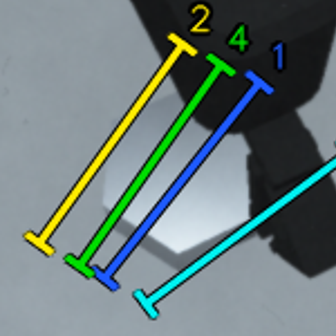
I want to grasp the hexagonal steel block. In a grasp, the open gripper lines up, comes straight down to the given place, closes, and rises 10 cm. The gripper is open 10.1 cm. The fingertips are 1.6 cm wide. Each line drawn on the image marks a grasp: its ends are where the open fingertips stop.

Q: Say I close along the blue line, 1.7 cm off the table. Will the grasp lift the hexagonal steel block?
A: Yes
